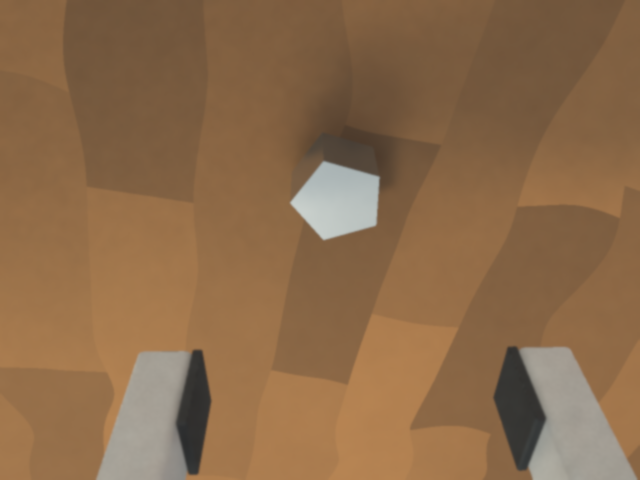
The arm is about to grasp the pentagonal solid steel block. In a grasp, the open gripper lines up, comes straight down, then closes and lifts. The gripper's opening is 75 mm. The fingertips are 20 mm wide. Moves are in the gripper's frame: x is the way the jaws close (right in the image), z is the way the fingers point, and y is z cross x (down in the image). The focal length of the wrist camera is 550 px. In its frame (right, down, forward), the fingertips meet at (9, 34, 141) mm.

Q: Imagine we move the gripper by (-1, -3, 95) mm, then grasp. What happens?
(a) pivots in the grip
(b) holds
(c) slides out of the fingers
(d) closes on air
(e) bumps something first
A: b
